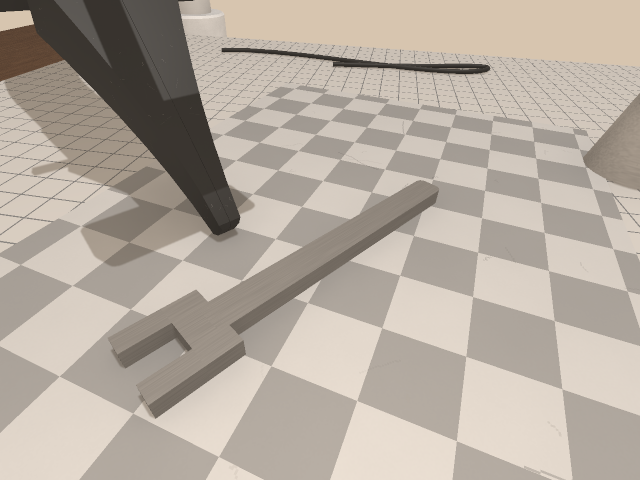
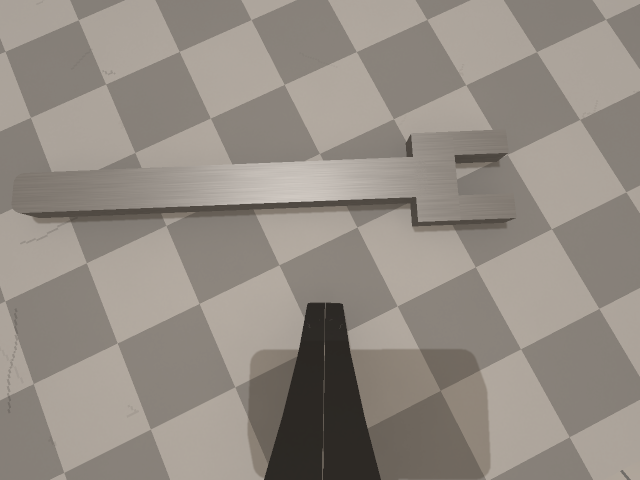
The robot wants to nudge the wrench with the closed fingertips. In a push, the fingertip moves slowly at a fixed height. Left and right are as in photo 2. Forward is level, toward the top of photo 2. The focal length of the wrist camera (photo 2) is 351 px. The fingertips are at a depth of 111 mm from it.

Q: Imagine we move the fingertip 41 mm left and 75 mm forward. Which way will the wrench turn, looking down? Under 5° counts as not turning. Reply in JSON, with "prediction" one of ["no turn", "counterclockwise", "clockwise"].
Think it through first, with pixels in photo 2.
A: The push goes from (325, 311) to (208, 92).
In photo 2, it goes mostly up.
The center of mass is at (284, 185).
The push's line passes left of the center of mass.
Pushing up, left of the center of mass, turns it clockwise.
Answer: {"prediction": "clockwise"}
